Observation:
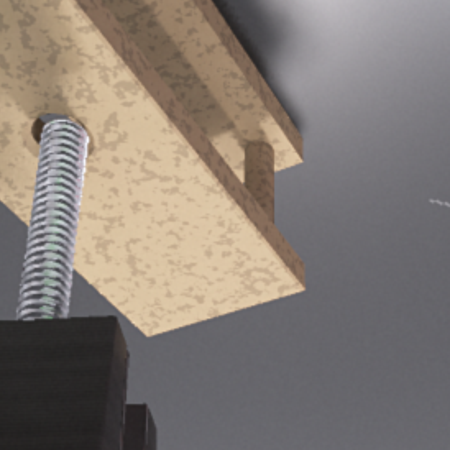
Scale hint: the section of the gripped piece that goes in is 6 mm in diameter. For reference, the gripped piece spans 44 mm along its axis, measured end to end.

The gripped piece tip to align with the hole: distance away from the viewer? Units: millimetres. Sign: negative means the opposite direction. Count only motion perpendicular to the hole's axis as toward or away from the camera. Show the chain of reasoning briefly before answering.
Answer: Leading end at [65, 133], hole at [58, 140]
Gap along the axis ≈ 0.2 mm
Pushed straight in, it lands at [65, 133]
Its miss has a component of 8.4 px toward the viewer
Scale that way ≈ 5.4 px/mm
Offset = 8.4 / 5.4 = 1.6 mm
Answer: 1.6
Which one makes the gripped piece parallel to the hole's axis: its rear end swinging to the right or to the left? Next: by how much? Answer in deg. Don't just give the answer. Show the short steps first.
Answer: Leading end at [65, 133]
20 mm back along its center line: [49, 256]
If it were straight, that would be at [50, 257]
The difference has a component of 0.5 px to the left
At about 8.48 px/mm, that's 0.5 / 8.48 = 0.1 mm
Its rear end leans asin(0.1 / 20) = 0° that way
Answer: 0 degrees
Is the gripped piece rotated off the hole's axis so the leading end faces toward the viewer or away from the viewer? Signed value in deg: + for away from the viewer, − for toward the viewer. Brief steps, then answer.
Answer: If it were straight, the gripped piece would be seen about 47° from end-on
It's seen about 47° from end-on
Its rear end leans 47 - 47 = 0°
Answer: 0
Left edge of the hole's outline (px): [30, 135]
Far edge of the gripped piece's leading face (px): [63, 149]
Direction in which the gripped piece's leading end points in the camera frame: [0.00, -0.88, 0.48]
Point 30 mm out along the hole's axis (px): [34, 330]
